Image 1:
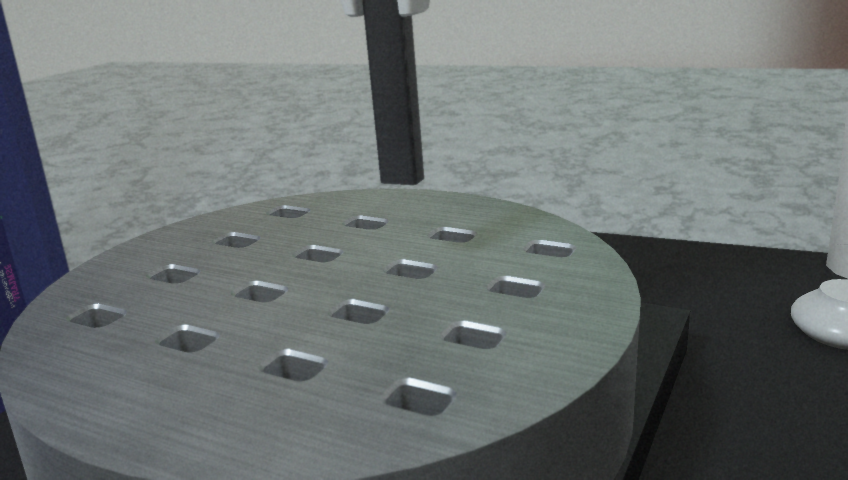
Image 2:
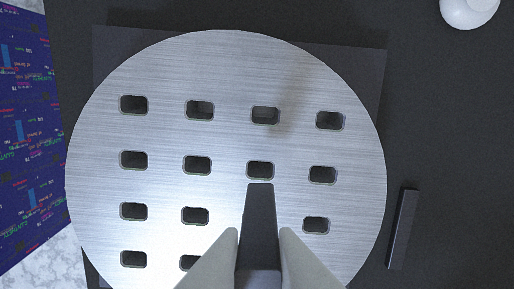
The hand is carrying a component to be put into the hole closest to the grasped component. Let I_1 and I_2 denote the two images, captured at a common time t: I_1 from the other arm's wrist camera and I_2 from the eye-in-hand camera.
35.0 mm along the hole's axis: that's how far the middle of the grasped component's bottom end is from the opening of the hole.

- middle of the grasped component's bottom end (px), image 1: (402, 181)
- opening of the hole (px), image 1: (410, 268)
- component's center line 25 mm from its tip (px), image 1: (396, 111)
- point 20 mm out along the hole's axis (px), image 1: (406, 219)
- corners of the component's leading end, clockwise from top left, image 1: (378, 183), (389, 176), (426, 178), (416, 185)
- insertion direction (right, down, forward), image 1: [0.05, 0.92, 0.38]
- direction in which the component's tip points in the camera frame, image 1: [0.07, 0.93, 0.37]
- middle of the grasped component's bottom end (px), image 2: (260, 190)
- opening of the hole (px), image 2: (260, 170)
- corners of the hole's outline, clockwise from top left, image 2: (248, 160), (273, 162), (272, 179), (246, 177)
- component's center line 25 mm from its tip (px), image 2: (260, 209)
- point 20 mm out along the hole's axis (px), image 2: (260, 179)
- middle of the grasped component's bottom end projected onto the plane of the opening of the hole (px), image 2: (260, 171)
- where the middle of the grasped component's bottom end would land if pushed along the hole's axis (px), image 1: (408, 270)
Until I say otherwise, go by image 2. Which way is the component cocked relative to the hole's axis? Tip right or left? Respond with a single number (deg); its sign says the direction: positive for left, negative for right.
-1
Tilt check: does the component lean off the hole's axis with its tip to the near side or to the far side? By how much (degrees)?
0 degrees
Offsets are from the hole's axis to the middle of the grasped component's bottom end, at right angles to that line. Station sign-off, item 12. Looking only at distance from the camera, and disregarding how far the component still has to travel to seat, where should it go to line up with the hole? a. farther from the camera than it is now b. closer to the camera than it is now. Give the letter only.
b
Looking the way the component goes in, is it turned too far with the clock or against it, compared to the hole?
Against it
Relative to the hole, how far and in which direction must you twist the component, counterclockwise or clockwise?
Twist it 5° clockwise.
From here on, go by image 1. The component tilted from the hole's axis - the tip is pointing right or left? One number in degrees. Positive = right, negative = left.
+1
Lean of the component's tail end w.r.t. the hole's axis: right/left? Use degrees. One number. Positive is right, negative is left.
-1
